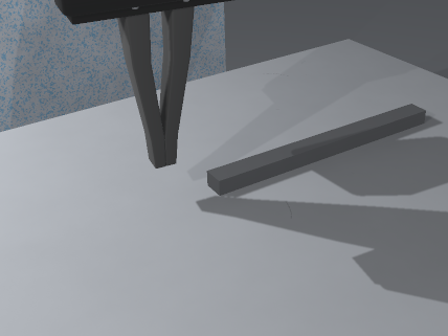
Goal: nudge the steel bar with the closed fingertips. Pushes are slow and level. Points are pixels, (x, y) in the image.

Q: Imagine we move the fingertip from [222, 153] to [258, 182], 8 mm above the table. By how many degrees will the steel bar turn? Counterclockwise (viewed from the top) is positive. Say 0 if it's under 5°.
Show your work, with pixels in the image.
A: In the image, it goes mostly right.
The center of mass is at [325, 144].
The push's line passes below the center of mass.
Pushing right, below the center of mass, turns it counterclockwise.
Answer: 16
